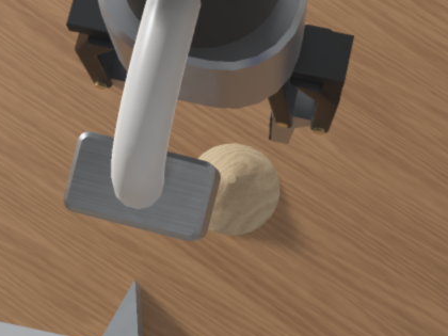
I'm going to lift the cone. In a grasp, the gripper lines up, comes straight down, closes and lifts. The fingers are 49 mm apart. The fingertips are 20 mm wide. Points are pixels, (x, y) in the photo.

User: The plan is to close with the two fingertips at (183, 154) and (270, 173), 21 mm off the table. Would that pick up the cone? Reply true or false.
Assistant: false
